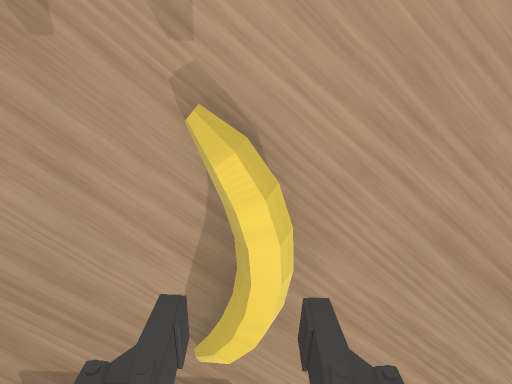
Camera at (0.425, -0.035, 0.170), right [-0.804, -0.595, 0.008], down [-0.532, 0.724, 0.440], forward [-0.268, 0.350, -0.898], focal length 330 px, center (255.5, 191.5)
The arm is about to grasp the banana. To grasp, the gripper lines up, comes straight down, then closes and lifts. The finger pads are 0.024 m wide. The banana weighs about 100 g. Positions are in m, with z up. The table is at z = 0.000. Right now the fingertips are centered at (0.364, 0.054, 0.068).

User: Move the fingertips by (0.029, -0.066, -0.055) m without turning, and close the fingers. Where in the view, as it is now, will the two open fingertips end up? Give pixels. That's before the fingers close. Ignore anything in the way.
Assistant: (228, 117) and (326, 120)

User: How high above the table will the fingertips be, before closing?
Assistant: 0.013 m

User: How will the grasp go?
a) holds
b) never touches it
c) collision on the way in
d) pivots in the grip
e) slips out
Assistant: c
